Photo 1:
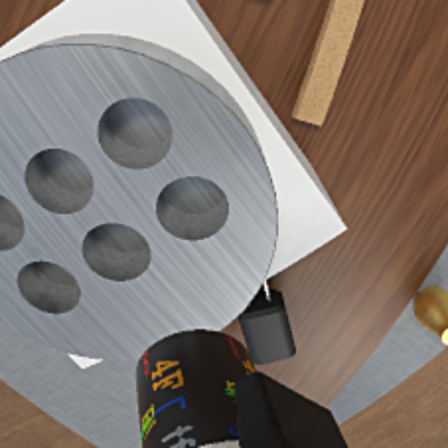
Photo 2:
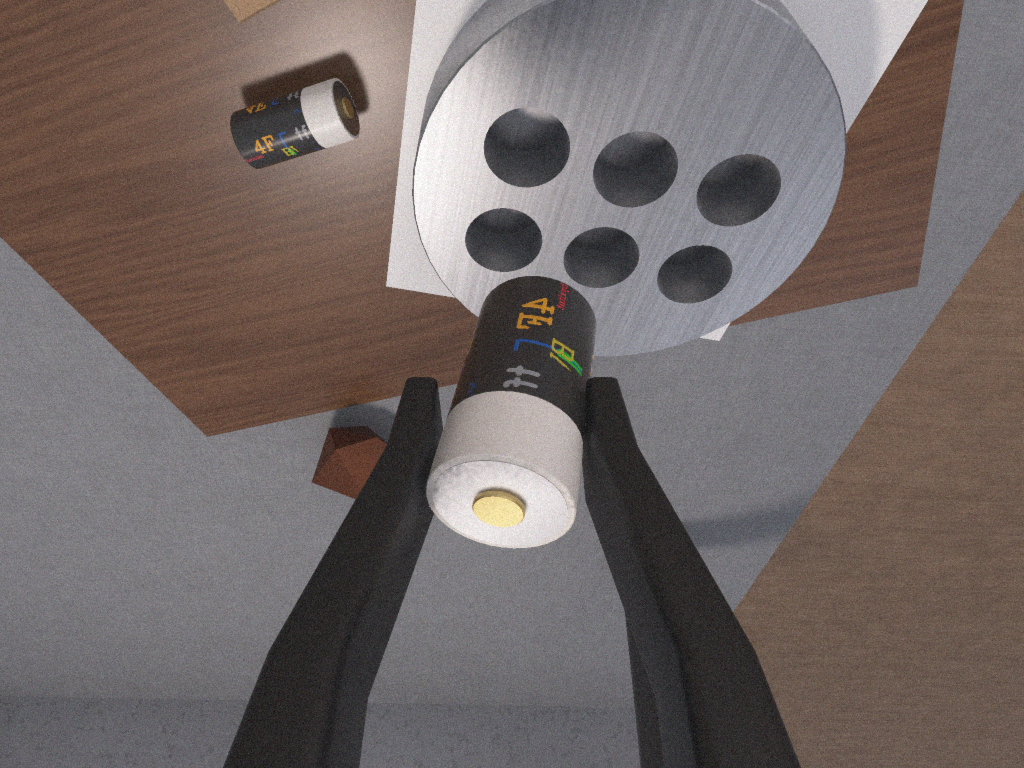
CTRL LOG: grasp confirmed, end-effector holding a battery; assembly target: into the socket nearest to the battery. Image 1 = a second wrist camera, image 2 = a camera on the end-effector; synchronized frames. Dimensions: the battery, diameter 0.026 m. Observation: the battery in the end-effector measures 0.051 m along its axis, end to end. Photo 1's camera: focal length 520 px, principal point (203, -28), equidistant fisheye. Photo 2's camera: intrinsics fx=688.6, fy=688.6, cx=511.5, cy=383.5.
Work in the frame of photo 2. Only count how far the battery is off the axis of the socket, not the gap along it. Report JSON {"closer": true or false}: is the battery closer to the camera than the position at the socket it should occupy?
{"closer": true}
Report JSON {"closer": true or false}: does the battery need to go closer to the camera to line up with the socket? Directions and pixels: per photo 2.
{"closer": false}
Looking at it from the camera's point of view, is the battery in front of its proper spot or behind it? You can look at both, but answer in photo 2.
front
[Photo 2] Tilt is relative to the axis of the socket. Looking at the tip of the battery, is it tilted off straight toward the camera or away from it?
Away
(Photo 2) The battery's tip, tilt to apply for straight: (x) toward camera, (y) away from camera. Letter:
x
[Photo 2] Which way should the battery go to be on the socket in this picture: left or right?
left
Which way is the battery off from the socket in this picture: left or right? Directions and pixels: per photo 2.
right
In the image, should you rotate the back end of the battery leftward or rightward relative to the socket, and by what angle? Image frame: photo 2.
Rightward, 9°
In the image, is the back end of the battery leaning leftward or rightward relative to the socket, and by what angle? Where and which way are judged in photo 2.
Leftward, 9°
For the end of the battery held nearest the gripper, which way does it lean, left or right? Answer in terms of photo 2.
left
